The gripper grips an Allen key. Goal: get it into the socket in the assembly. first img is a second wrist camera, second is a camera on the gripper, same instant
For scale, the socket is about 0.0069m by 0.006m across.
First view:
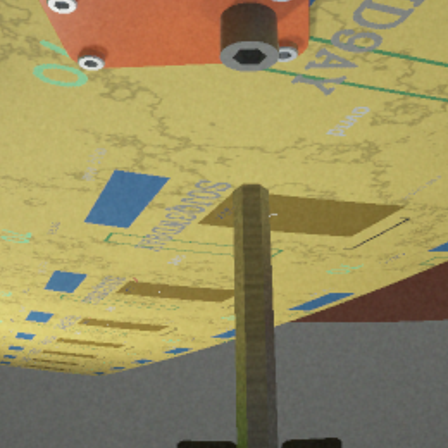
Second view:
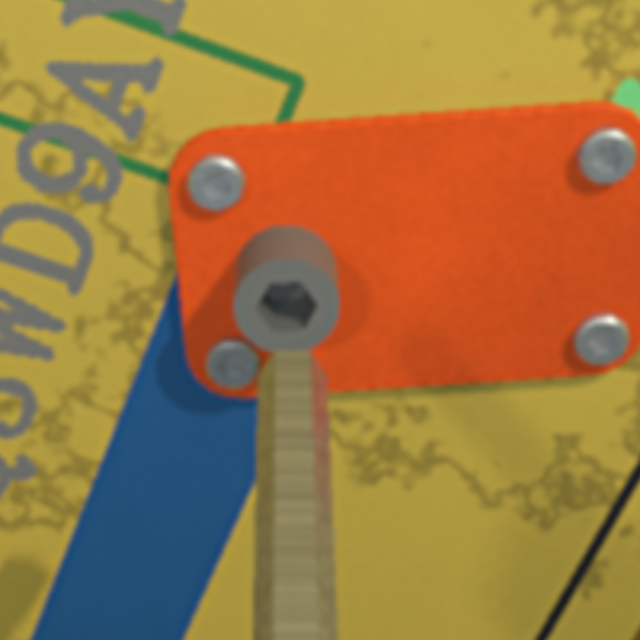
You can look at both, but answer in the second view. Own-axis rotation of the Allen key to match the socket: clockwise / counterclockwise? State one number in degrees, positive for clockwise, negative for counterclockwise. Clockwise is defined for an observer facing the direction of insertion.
-4
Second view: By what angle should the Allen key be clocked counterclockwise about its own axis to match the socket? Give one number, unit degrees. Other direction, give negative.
+4
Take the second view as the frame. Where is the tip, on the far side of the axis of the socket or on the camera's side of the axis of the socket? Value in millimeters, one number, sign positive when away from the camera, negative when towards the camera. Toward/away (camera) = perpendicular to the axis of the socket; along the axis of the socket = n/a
-6
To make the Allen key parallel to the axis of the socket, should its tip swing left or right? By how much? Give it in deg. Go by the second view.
left, 1°
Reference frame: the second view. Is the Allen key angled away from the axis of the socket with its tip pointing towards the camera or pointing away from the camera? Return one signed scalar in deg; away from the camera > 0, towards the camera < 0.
-3
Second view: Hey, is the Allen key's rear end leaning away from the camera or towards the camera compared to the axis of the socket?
away
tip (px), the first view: (250,188)
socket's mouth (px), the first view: (249,57)
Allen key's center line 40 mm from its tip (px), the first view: (256,403)
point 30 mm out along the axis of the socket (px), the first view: (252,201)
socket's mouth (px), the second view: (286,307)
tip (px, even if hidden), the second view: (292,373)
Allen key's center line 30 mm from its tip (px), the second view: (294,566)
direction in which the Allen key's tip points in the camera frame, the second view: [0.01, -0.55, 0.84]
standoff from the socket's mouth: 25 mm
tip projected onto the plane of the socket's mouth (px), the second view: (288,260)
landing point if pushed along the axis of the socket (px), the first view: (248,71)
